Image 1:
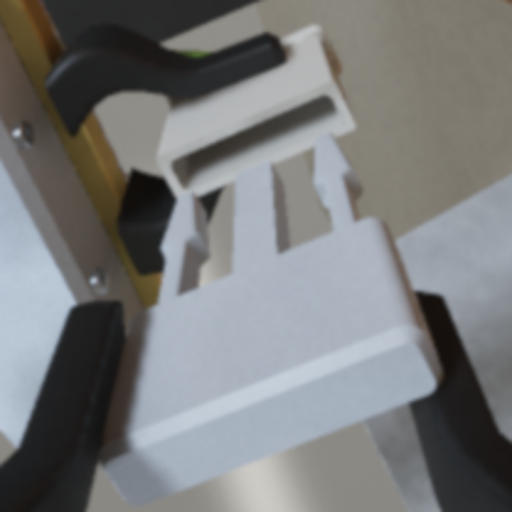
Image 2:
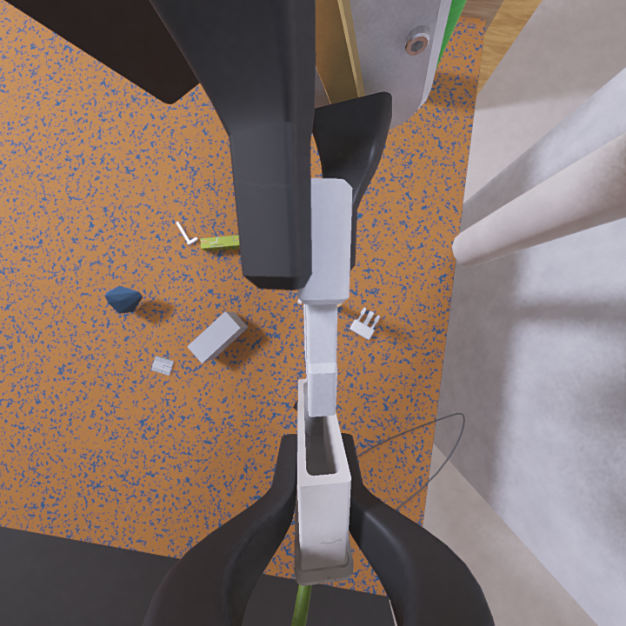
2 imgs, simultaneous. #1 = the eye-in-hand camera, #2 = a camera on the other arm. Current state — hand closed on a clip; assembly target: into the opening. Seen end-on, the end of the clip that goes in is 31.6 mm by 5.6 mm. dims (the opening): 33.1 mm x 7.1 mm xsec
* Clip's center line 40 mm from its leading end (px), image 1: (268, 408)
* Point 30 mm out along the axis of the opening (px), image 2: (316, 312)
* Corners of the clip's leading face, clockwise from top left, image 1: (176, 197), (331, 131), (344, 158), (191, 223)
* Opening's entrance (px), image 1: (255, 143)
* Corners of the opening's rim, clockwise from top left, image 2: (303, 382), (323, 381), (341, 473), (306, 476)
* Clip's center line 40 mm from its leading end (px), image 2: (315, 216)
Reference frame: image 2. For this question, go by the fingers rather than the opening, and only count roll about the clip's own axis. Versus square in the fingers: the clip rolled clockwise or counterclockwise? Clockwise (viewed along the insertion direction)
Counterclockwise
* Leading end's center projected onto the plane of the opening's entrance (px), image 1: (258, 141)
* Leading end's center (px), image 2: (316, 377)
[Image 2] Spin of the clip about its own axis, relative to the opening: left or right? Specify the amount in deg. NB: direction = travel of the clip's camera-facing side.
0°
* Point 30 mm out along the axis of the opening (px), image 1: (258, 258)
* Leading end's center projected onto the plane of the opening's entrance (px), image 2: (317, 413)
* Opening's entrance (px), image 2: (317, 415)
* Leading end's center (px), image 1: (260, 178)
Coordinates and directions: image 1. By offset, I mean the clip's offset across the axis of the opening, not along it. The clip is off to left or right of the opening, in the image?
Right
